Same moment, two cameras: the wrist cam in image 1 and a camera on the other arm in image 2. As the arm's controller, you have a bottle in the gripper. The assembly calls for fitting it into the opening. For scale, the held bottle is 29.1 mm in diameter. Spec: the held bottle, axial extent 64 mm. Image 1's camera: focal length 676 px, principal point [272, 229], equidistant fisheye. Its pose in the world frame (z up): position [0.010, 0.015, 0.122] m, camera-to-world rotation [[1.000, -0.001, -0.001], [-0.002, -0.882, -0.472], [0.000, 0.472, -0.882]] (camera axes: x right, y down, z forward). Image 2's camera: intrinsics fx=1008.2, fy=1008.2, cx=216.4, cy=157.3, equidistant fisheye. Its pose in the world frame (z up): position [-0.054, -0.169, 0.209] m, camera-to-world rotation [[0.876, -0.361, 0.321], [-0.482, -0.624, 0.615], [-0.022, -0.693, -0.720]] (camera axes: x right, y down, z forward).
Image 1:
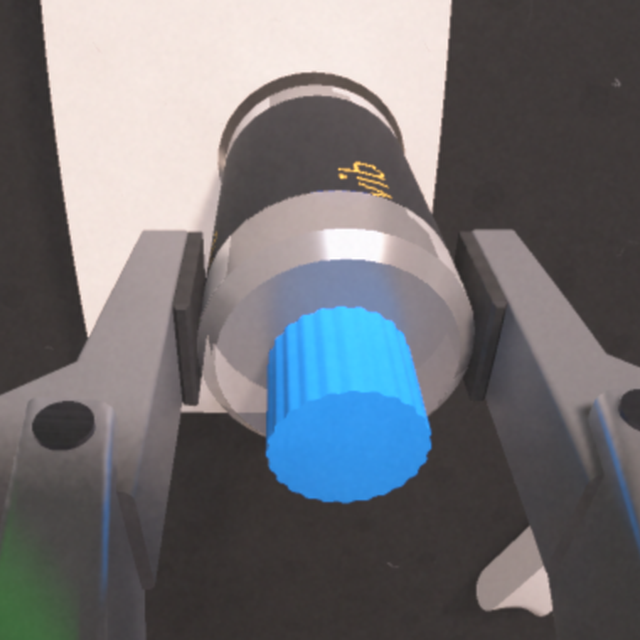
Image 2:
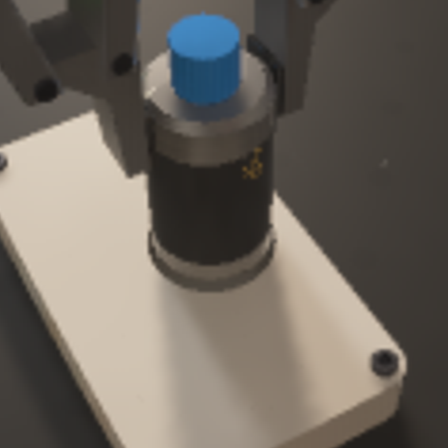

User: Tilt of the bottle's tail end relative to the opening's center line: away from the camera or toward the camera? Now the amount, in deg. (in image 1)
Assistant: 0 deg
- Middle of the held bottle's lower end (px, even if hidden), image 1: [313, 165]
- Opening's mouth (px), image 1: [312, 163]
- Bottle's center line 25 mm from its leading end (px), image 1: [322, 237]
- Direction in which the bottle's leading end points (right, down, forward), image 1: [0.00, -0.47, 0.88]
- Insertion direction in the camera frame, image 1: [0.00, -0.47, 0.88]
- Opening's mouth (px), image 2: [211, 240]
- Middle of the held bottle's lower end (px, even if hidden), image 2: [212, 237]
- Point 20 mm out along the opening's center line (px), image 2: [209, 185]
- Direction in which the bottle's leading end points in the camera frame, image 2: [0.02, 0.69, 0.72]
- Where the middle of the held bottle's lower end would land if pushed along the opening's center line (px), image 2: [212, 240]
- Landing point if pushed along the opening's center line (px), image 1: [312, 163]
